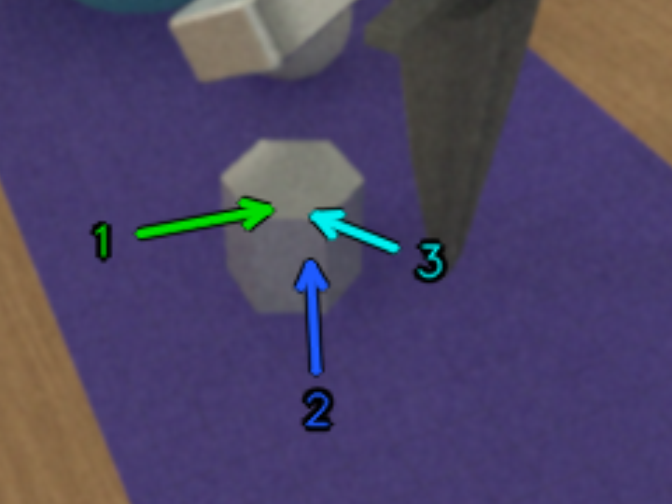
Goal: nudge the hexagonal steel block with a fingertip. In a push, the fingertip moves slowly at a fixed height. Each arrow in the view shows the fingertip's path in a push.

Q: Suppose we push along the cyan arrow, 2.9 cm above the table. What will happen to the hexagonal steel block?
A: It slides along with almost no turn.
